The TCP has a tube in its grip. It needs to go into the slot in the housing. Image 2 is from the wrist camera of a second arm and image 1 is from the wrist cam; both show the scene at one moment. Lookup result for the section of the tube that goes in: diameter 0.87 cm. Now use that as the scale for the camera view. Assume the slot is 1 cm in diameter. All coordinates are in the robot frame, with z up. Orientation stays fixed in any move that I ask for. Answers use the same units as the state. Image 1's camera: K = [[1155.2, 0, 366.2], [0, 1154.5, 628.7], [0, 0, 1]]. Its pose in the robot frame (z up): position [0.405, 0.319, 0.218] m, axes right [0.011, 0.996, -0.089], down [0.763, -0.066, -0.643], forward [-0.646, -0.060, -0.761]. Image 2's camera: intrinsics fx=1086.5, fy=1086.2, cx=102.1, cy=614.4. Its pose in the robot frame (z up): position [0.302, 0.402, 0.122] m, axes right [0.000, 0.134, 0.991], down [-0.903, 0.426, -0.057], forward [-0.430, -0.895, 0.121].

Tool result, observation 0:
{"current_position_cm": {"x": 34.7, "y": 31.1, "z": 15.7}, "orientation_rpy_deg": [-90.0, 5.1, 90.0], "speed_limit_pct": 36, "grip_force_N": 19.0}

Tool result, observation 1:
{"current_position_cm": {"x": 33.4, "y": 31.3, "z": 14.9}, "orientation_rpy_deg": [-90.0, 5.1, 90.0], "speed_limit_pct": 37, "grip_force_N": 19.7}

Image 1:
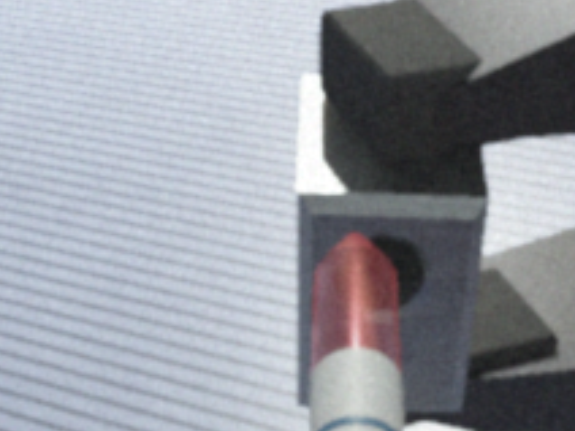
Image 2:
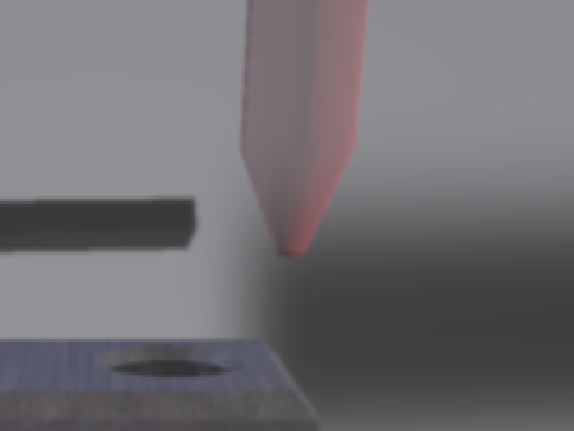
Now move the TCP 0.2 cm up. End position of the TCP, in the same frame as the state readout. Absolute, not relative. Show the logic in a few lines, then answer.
Now at {"x": 33.4, "y": 31.3, "z": 14.9}
Move by {"x": 0.0, "y": 0.0, "z": 0.2}
x: 33.4 + 0.0 = 33.4
y: 31.3 + 0.0 = 31.3
z: 14.9 + 0.2 = 15.1
Answer: {"x": 33.4, "y": 31.3, "z": 15.1}
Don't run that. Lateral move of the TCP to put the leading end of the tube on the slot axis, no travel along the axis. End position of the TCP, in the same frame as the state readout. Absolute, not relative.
{"x": 33.4, "y": 31.6, "z": 13.9}
